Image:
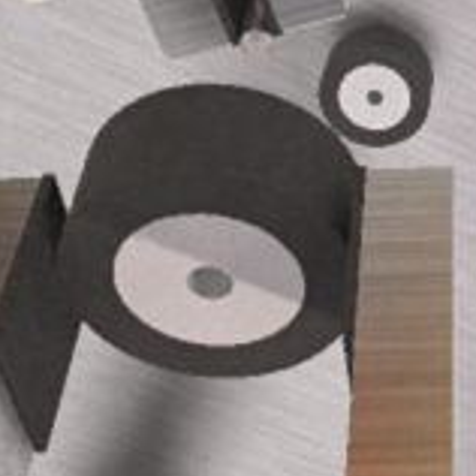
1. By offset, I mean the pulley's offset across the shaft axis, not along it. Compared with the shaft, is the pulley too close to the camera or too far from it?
Too far
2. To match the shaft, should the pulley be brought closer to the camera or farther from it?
Closer
